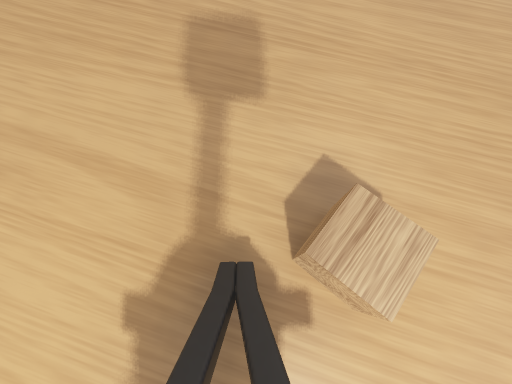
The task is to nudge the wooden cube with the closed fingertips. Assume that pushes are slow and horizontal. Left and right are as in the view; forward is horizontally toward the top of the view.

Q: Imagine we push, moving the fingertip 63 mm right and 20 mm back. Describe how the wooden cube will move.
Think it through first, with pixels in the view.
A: The push goes from (236, 268) to (365, 310).
In the view, it goes mostly right.
The center of mass is at (354, 251). Projected to the push's height, it's at (350, 252).
The push's line passes below the center of mass.
Pushing right, below the center of mass, turns it counterclockwise.
Answer: It slides, and turns counterclockwise by about 15° (seen from above).

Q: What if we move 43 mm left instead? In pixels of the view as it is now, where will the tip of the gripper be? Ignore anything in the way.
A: (153, 268)

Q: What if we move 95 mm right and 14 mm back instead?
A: (428, 298)

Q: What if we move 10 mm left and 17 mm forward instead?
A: (218, 235)

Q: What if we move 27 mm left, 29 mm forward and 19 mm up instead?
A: (178, 203)

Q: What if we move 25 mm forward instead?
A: (238, 221)

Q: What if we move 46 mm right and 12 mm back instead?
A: (328, 294)
